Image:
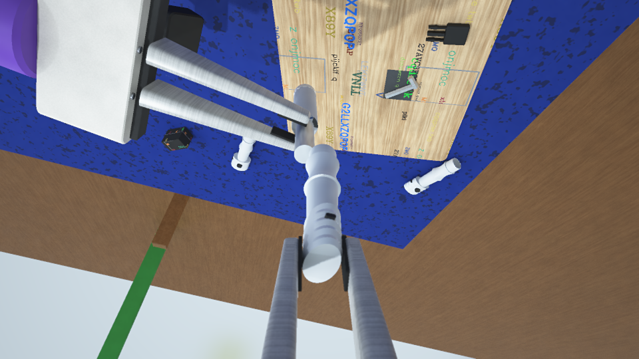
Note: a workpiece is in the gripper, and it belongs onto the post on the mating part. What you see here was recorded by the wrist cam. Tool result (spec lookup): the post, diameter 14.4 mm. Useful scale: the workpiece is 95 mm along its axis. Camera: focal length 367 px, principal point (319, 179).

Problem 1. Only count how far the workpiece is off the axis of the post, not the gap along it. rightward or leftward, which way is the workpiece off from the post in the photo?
rightward

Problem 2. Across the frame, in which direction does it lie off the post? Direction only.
right

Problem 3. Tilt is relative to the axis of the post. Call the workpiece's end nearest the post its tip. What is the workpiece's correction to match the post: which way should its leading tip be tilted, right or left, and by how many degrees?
Left, 3 degrees

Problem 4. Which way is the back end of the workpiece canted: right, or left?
It's canted left.

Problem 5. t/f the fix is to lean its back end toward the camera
true
